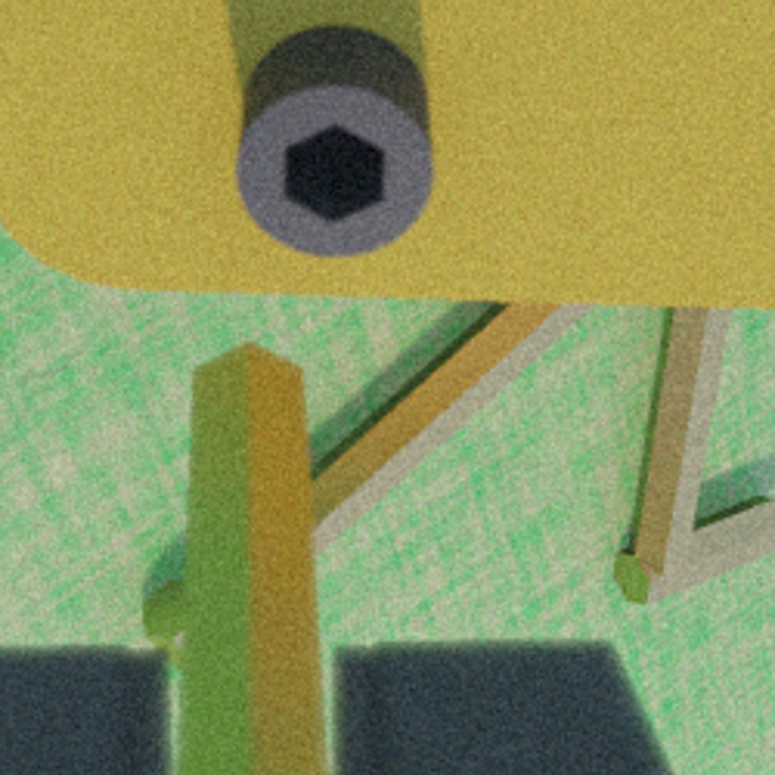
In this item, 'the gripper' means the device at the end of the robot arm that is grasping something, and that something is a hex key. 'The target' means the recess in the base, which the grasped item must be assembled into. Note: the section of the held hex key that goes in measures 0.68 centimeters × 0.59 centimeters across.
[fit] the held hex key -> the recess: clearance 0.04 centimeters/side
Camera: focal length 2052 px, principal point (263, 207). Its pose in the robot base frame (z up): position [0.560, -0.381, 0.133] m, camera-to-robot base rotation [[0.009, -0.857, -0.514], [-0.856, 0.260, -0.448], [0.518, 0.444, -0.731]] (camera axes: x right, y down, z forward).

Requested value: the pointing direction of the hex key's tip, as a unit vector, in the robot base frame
[-0.10, -0.51, -0.86]
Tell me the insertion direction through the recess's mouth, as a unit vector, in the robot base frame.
[0.00, -0.55, -0.83]
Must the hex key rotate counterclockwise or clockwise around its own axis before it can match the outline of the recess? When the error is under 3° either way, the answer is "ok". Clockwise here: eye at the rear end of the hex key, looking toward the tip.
ok
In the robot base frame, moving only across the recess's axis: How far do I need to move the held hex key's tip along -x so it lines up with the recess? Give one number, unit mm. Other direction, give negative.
+2.7
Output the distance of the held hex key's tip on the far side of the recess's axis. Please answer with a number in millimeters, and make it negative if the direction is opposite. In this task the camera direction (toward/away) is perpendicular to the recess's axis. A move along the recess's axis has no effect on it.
-2.6
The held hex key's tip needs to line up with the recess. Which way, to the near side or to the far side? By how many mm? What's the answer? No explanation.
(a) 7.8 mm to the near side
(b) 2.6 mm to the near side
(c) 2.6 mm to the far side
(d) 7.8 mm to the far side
c
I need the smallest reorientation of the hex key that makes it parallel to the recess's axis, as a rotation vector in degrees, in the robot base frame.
[-3, -5, 3]
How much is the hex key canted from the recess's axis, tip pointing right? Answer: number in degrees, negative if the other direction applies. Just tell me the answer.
-3
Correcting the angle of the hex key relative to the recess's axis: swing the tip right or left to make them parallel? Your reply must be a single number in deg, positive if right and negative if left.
+3
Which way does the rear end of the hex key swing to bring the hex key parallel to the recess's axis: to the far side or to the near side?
Far side
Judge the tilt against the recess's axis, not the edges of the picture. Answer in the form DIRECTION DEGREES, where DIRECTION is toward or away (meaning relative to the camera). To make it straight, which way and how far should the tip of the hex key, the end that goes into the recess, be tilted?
toward 6
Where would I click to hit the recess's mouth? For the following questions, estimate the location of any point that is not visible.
(334, 174)
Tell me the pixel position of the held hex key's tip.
(248, 392)
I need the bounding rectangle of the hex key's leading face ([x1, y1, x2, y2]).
[201, 347, 295, 436]
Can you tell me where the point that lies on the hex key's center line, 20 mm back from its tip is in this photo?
(250, 615)
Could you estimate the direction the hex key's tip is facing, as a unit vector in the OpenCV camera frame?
[-0.01, -0.42, 0.91]
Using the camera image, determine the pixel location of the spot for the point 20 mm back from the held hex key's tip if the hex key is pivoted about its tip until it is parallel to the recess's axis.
(227, 651)
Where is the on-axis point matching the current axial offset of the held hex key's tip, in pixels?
(328, 435)
